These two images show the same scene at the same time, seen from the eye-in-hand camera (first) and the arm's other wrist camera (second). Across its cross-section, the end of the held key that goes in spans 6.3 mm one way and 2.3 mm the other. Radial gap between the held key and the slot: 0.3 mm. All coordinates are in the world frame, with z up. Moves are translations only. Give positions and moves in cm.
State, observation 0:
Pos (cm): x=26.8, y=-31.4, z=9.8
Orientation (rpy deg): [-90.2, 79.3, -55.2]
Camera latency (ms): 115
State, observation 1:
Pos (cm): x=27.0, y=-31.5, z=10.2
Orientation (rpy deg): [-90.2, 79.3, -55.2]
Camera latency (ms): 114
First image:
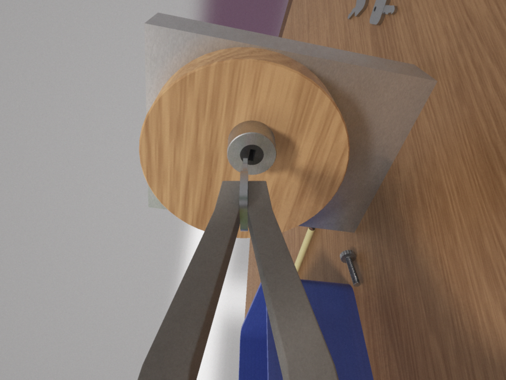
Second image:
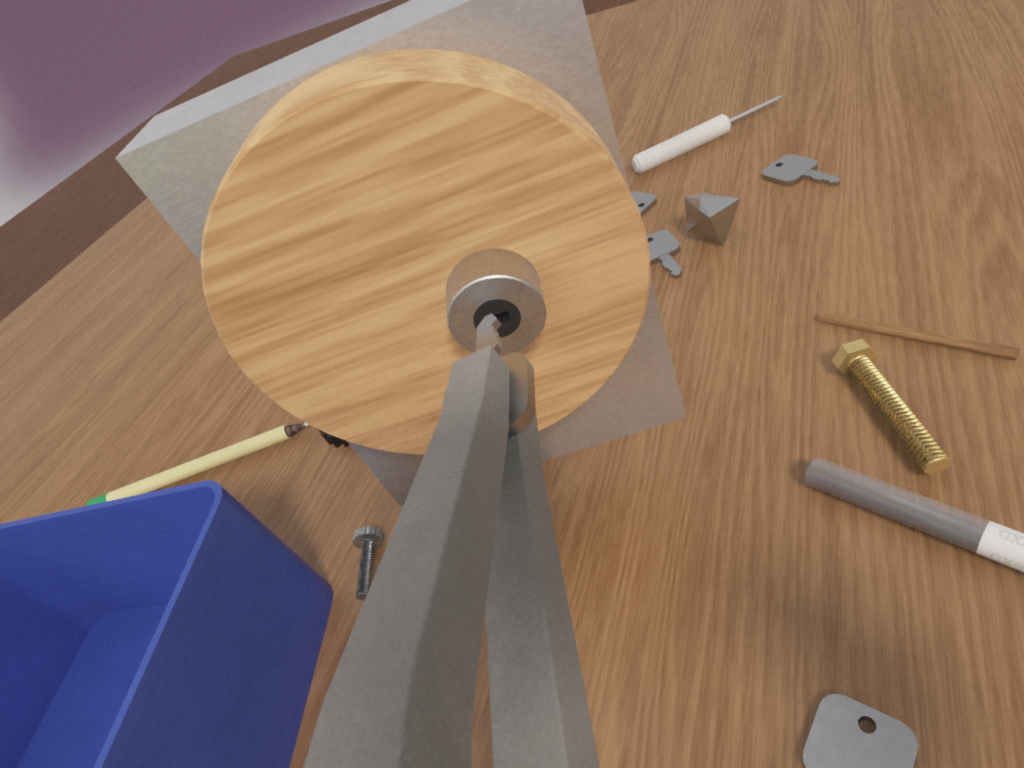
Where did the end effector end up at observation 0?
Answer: x=26.8, y=-31.4, z=9.8

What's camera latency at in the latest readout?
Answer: 114 ms
